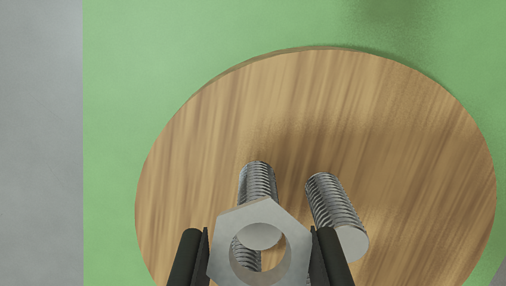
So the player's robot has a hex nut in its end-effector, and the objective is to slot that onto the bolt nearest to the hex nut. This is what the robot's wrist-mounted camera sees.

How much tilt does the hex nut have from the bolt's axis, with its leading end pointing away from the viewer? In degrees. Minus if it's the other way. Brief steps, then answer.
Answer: Leading end at (259, 244)
10 mm back along its center line: (259, 249)
If it were straight, that would be at (259, 262)
The difference has a component of 10.7 px toward the viewer
At about 2.34 px/mm, that's 10.7 / 2.34 = 4.6 mm
Its back end leans asin(4.6 / 10) = 27° that way, so its leading end points away from the viewer
=> 27

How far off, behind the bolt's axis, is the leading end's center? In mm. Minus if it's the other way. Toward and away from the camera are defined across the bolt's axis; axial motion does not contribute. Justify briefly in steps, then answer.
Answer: Leading end at (259, 244), bolt at (258, 232)
Gap along the axis ≈ 9.3 mm
Pushed straight on, it lands at (258, 229)
Its miss has a component of 2.8 px toward the viewer
Scale that way ≈ 2.08 px/mm
Offset = 2.8 / 2.08 = 1.3 mm
=> -1.3

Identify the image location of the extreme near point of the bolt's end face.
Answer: (258, 212)

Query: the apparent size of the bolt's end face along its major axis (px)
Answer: 45 px

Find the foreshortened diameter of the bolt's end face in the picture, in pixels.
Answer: 37 px

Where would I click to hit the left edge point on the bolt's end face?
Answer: (236, 232)

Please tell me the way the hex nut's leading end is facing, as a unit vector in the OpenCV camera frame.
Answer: [0.01, 0.11, 0.99]

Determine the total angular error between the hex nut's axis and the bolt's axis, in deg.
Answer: 27 degrees
